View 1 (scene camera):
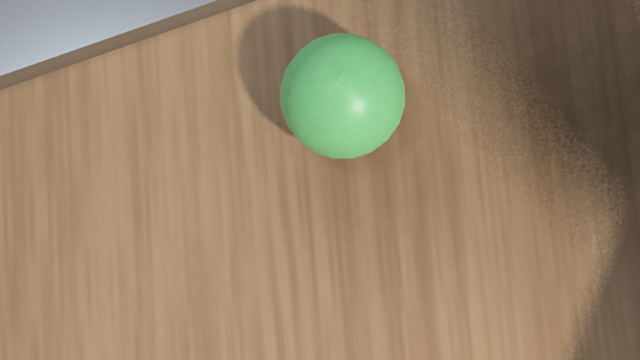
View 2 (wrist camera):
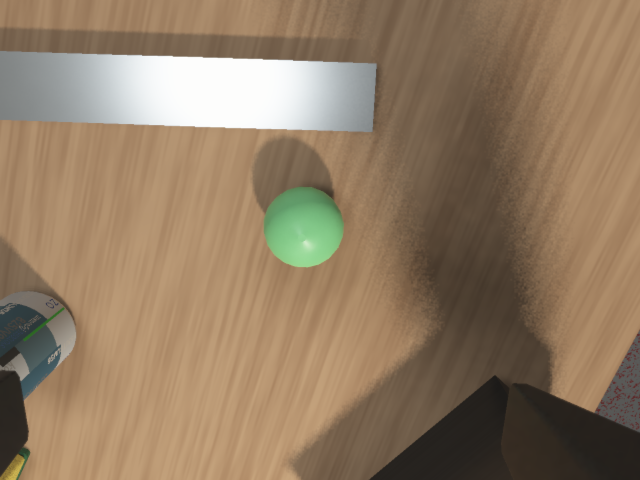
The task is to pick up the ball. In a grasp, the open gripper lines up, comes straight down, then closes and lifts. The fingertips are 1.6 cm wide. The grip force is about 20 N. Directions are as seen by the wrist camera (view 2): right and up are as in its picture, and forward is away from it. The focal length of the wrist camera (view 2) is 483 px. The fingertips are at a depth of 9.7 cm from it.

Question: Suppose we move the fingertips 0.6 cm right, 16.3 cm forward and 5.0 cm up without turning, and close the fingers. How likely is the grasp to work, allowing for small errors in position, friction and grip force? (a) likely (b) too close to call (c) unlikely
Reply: b
